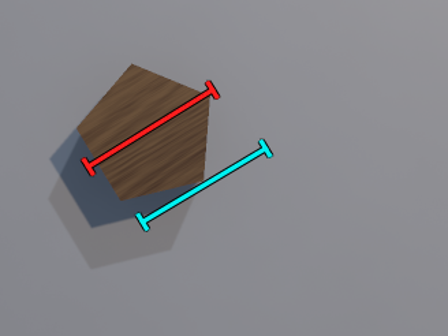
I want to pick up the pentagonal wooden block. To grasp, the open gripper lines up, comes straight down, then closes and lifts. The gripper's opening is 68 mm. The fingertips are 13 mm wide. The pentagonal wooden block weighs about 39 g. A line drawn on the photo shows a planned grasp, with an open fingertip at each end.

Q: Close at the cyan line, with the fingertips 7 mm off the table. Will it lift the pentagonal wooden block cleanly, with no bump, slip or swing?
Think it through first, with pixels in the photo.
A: Open fingertips: [142, 221] and [265, 148]
Way in: clear.
The fingers overlap it by 19 mm from their tips.
They meet a corner or a slope.
That's too steep for friction to hold.
Answer: No
